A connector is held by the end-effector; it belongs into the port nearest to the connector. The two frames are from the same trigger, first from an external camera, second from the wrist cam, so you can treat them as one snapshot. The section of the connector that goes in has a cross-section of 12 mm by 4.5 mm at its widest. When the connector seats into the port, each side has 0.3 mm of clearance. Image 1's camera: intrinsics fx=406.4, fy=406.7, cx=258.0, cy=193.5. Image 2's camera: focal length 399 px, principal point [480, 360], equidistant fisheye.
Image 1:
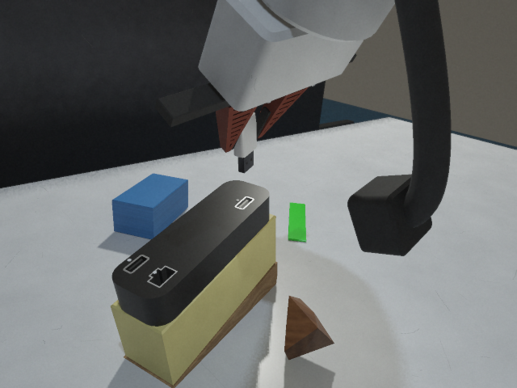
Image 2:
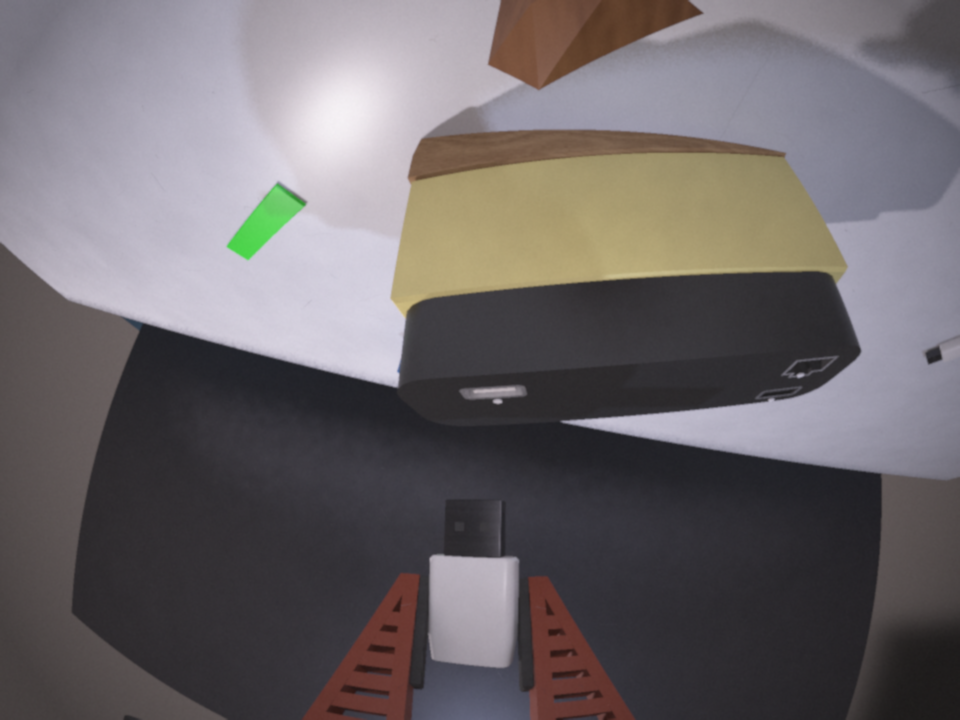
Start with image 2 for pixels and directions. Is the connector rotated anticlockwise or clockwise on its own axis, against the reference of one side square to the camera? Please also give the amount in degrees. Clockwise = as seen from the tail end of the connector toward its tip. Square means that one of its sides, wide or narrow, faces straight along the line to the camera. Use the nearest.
Anticlockwise, 16°

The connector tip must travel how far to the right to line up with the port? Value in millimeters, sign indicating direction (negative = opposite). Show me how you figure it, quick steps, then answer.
Tip at [475, 500], port at [493, 392]
Gap along the axis ≈ 24.0 mm
Pushed straight in, it lands at [478, 393]
Its miss has a component of 15.4 px to the left
Scale that way ≈ 4.45 px/mm
Offset = 15.4 / 4.45 = 3.5 mm
So: 3.5

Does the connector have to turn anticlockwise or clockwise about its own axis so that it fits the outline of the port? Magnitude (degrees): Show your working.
Across its tip, its midline runs from [448, 500] to [503, 500]
Matched to the port, that would run from [448, 500] to [504, 500]
So it's rolled about 2° anticlockwise
So: Clockwise, 2°

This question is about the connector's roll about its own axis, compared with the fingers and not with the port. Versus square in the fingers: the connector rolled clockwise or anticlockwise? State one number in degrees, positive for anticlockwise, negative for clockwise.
16

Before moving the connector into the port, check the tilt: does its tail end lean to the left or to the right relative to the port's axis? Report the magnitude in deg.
0°

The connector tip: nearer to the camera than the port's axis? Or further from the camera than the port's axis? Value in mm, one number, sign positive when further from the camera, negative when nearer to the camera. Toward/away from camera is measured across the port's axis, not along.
0.8
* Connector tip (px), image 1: [246, 168]
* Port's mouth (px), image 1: [244, 202]
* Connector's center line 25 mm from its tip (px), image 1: [244, 131]
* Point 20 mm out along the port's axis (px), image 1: [243, 176]
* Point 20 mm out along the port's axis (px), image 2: [492, 481]
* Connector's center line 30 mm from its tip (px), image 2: [472, 639]
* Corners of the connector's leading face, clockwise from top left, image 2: [445, 499], [501, 499], [506, 500], [452, 501]
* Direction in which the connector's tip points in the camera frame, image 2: [0.02, -0.91, 0.42]
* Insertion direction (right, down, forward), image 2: [0.02, -0.91, 0.42]
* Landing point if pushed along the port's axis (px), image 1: [247, 200]

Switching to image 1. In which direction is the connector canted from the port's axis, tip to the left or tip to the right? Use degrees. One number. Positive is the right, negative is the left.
0
